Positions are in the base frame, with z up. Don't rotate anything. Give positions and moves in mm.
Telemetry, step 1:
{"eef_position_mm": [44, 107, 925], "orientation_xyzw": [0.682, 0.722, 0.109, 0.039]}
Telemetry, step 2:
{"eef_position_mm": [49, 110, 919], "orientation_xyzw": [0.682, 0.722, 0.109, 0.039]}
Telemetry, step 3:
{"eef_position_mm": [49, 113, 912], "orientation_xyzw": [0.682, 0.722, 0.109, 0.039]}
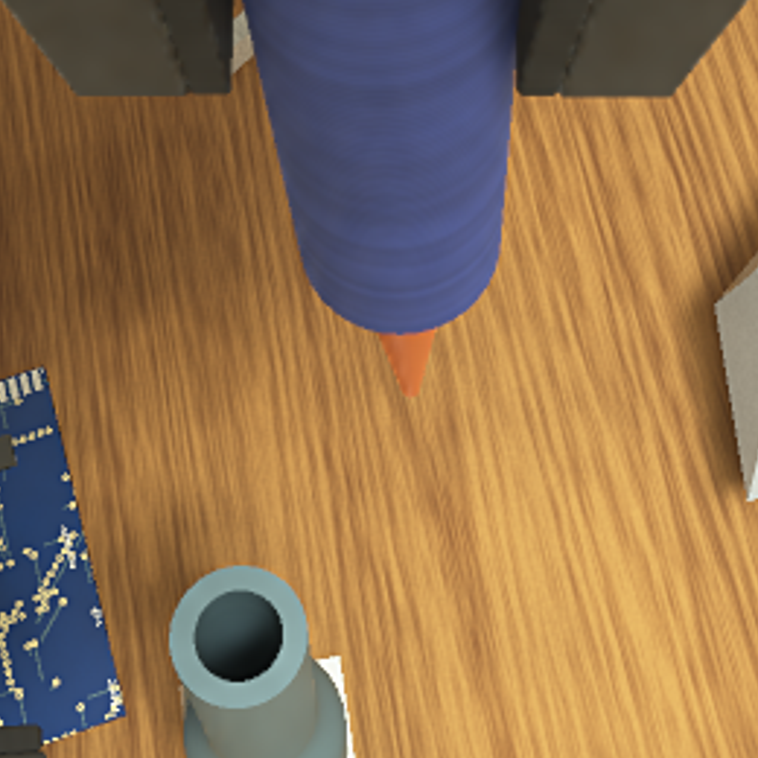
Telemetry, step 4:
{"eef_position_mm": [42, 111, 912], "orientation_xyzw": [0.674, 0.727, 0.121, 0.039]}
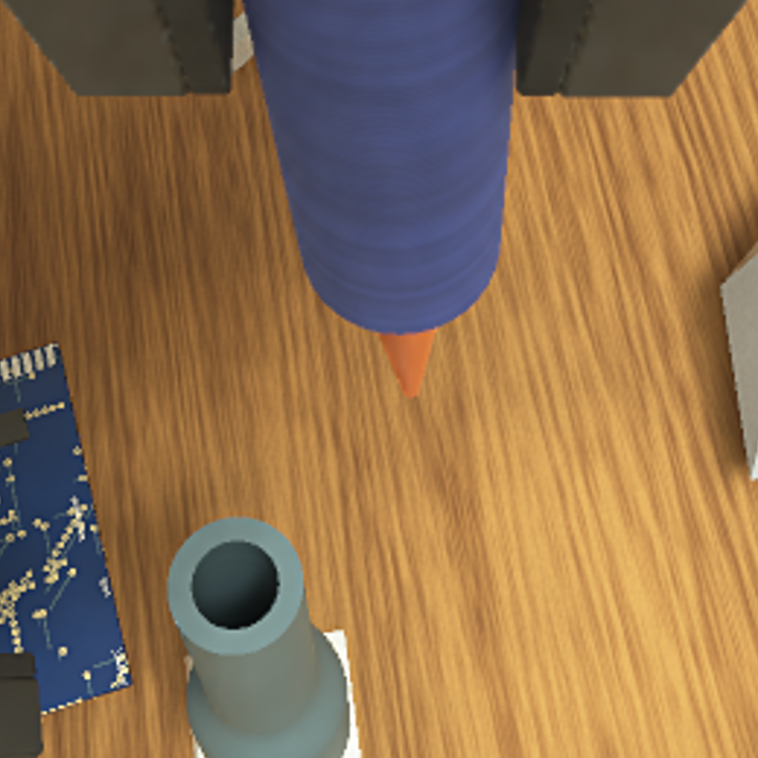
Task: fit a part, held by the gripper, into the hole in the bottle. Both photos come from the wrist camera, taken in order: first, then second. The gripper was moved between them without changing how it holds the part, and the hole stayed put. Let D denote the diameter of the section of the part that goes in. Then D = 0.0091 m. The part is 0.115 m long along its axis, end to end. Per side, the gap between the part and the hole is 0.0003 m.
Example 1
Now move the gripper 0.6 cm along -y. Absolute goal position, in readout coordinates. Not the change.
[42, 105, 912]
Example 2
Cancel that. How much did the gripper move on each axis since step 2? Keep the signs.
[-7, 1, -7]
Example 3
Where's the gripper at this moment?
[42, 111, 912]
